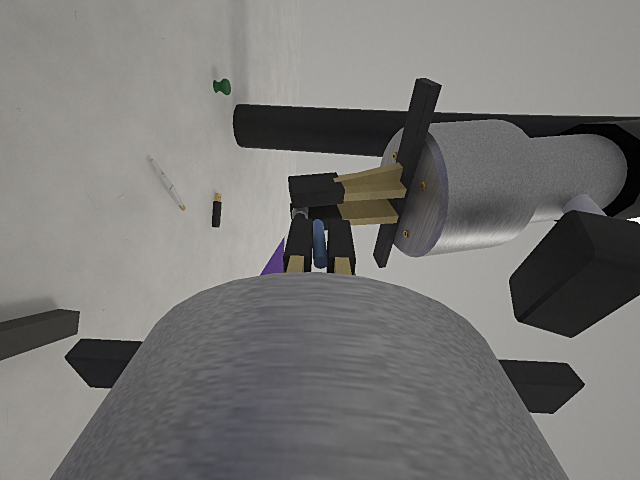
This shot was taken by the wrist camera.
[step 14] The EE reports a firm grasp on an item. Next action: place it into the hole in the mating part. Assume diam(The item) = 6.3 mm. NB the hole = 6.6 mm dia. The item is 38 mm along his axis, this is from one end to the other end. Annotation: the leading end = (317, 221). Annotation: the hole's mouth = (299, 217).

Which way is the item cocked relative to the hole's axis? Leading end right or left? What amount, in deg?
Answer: left, 3°
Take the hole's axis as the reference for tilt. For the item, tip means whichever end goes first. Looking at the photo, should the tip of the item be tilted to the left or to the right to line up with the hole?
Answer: To the right.
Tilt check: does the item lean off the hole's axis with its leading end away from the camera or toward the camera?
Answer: away
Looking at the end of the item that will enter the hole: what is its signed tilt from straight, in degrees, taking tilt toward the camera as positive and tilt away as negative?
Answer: -13°
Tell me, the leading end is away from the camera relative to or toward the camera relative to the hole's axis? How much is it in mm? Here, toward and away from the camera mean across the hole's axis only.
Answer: toward, 1.4 mm
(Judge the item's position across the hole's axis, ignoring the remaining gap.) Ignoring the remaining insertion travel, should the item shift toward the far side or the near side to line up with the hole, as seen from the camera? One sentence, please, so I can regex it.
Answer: It should shift toward the far side.
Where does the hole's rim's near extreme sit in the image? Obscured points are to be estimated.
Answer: (299, 213)
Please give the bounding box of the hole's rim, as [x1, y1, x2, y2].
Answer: [293, 213, 305, 222]
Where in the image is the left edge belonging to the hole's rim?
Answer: (293, 217)
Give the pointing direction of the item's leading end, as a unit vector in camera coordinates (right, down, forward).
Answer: [-0.02, -0.51, 0.86]
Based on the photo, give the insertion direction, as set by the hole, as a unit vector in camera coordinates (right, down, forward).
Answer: [0.04, -0.68, 0.73]
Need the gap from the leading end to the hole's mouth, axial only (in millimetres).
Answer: 4.0 mm
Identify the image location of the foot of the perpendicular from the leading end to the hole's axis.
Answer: (299, 222)
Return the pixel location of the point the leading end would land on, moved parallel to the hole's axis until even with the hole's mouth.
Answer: (317, 217)
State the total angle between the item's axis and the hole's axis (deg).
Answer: 13°
